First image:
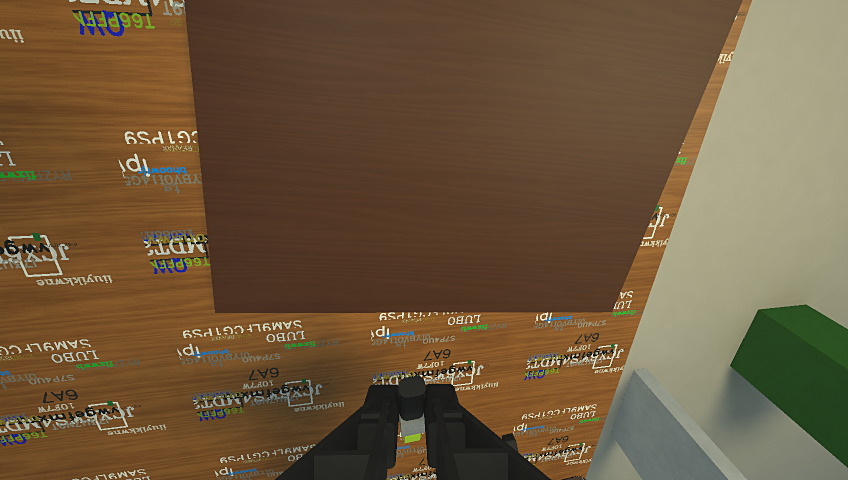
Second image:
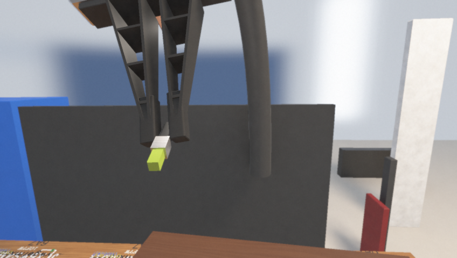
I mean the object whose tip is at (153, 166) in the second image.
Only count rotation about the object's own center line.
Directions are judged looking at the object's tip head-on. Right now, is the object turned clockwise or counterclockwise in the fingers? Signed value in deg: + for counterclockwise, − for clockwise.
-10
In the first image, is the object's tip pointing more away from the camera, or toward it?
away
